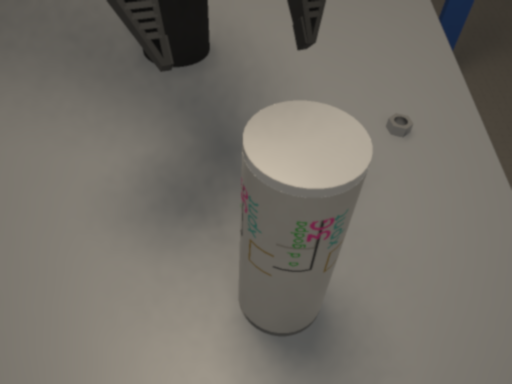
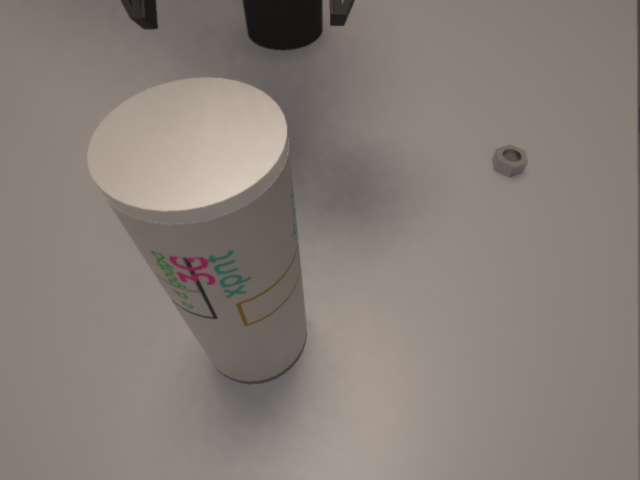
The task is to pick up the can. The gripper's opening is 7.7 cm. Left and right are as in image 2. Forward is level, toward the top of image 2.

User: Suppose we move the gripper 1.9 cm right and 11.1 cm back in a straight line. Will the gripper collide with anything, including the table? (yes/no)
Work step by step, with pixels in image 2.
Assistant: Path of the gripper's tip: (240, 22) to (267, 224)
Height above the table: 11.7 cm to 11.7 cm
After 7.9 cm, a finger hits the can at (127, 145).
Answer: yes
